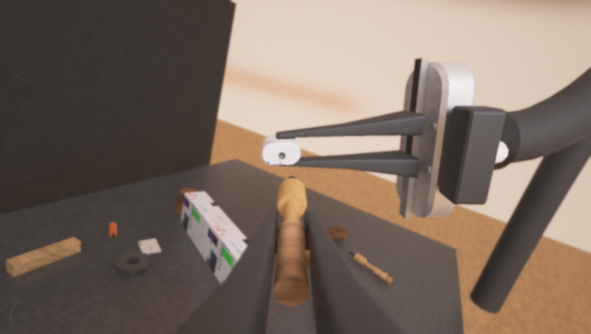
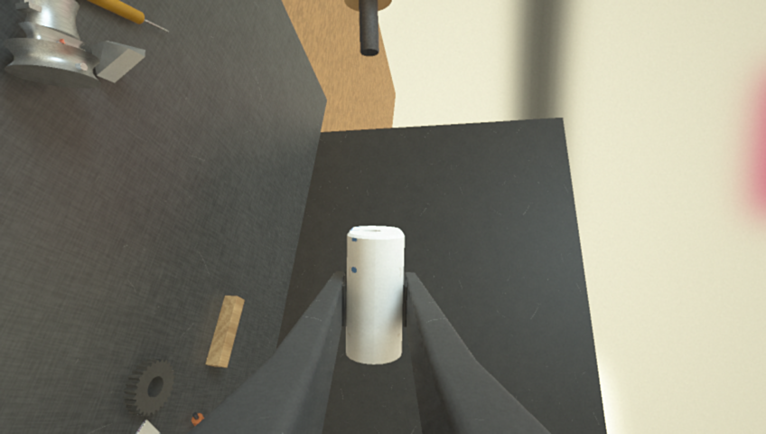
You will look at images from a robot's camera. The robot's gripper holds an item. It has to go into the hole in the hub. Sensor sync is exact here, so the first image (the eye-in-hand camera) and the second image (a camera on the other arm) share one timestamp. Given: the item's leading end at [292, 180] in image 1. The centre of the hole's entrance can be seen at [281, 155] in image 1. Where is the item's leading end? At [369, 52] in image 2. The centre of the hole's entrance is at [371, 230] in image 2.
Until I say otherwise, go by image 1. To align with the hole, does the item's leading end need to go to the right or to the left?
Left
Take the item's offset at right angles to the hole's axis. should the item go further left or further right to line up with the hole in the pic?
further left
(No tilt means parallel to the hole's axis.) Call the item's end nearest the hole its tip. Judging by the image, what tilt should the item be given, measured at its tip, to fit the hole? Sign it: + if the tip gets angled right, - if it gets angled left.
-4°
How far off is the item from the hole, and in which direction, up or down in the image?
1 mm down
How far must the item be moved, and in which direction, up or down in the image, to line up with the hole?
1 mm up
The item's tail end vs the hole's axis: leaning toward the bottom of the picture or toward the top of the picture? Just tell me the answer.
Down
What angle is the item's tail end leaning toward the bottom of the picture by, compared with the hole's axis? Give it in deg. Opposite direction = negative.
3
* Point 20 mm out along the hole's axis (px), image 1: [283, 163]
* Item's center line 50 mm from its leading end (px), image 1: [291, 225]
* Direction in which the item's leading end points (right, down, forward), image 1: [-0.01, -0.32, 0.95]
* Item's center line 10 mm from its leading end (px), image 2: [368, 17]
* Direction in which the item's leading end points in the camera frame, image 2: [0.03, 1.00, 0.00]
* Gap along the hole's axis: 51 mm
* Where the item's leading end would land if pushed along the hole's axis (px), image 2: [366, 231]
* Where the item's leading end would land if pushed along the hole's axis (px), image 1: [286, 157]
